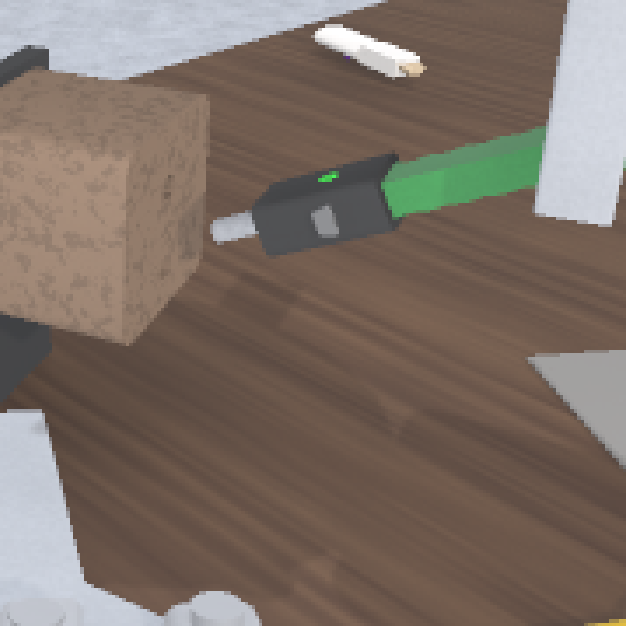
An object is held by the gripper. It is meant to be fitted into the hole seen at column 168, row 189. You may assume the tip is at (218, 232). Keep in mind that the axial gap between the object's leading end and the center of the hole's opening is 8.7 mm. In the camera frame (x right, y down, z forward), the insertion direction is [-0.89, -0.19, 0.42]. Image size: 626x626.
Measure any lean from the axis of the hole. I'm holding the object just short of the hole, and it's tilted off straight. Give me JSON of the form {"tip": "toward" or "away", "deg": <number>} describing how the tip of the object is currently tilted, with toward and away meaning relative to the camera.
{"tip": "away", "deg": 13}
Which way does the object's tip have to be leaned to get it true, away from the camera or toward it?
Toward
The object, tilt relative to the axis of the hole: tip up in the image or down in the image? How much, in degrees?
Down, 22 degrees
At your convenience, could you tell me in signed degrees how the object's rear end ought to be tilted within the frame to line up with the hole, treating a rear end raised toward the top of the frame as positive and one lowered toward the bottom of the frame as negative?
-22°
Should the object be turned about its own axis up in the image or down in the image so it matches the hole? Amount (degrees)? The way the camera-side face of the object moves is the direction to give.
Unclear from this view: somewhere between 11 degrees up and 51 degrees down. A closer look or another angle would help.
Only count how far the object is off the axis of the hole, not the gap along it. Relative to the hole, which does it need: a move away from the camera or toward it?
toward
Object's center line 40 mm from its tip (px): (468, 173)
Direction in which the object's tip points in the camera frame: [-0.79, 0.22, 0.57]
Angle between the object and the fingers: 65 degrees
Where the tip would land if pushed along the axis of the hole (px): (167, 221)
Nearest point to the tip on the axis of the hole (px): (219, 199)
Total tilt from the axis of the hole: 26 degrees
